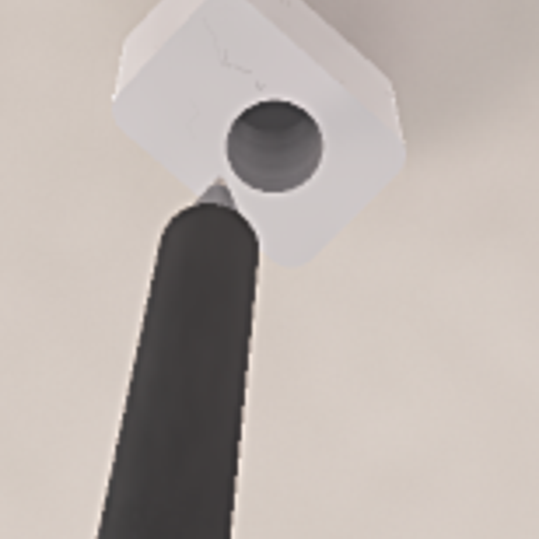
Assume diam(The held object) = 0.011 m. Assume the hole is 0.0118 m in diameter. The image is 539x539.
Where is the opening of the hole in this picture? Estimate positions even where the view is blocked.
x=274, y=146
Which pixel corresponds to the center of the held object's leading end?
x=220, y=181
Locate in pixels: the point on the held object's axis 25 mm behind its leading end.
x=207, y=259
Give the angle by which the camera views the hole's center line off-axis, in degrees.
18
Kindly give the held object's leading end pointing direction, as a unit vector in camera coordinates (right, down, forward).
[0.07, -0.39, 0.92]
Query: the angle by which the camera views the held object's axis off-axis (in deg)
20
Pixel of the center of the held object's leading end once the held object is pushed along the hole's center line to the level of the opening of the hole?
x=220, y=162
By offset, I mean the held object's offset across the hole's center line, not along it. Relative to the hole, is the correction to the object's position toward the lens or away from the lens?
Toward the lens
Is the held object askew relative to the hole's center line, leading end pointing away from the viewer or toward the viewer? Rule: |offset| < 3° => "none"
none
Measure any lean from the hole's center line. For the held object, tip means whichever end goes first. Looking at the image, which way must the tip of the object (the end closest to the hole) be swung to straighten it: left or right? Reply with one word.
left
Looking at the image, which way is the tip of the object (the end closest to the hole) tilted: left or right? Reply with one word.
right
